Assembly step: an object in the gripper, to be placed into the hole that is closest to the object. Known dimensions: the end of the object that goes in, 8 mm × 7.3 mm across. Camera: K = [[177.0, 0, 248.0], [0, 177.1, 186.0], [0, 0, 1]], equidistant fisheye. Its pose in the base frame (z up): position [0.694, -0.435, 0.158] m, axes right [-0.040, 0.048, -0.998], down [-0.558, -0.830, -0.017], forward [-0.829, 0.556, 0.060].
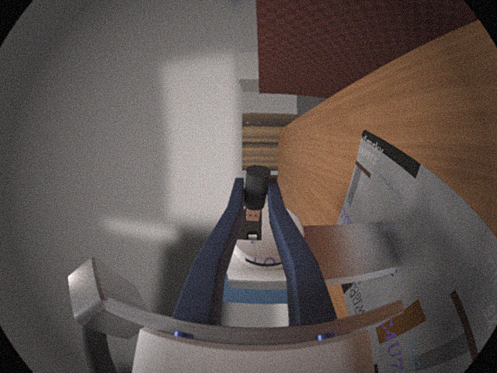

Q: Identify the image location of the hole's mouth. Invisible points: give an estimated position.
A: [252, 235]
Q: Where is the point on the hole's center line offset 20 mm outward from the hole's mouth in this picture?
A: [252, 218]
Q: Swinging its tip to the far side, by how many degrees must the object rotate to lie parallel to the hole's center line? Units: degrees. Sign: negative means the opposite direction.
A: -2.0
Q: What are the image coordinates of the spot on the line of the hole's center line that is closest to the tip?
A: [252, 215]
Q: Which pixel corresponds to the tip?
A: [252, 216]
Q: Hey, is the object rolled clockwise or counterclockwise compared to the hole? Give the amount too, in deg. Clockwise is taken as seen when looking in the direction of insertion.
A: Unclear from this view: somewhere between 3.0° clockwise and 25.0° counterclockwise. A closer look or another angle would help.
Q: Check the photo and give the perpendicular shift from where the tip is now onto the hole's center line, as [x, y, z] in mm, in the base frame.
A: [-0.3, 1.0, 0.0]
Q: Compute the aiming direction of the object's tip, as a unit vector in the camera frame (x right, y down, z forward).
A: [-0.07, 0.75, 0.66]
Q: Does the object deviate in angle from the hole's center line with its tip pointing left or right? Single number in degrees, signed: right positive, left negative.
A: -5.7
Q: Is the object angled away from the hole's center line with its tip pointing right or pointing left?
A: Left
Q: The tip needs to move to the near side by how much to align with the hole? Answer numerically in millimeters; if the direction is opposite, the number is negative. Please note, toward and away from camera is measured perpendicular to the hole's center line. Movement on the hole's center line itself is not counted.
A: -1.0
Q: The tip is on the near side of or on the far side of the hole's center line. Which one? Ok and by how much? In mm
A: 1.0 mm to the near side
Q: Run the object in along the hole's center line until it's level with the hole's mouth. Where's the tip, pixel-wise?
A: [252, 236]
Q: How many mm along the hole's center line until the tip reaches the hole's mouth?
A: 23.1 mm
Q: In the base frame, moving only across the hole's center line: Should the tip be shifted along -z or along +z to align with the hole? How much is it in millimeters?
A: 0.0 mm
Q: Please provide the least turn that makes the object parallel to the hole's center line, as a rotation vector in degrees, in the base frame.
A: [2, -6, 2]
